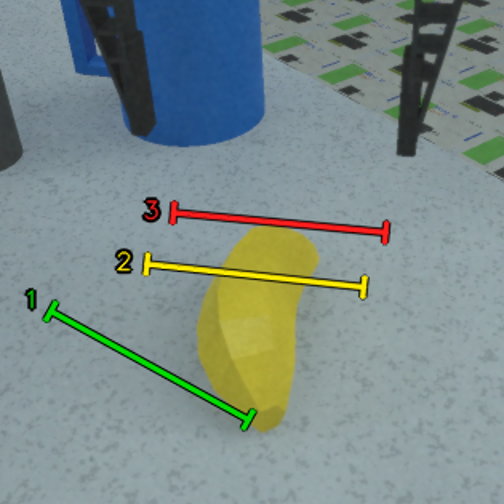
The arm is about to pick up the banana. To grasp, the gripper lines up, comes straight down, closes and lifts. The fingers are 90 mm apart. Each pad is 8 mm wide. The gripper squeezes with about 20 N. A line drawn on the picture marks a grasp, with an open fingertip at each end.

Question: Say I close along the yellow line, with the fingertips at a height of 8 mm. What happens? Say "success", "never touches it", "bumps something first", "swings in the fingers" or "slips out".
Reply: success
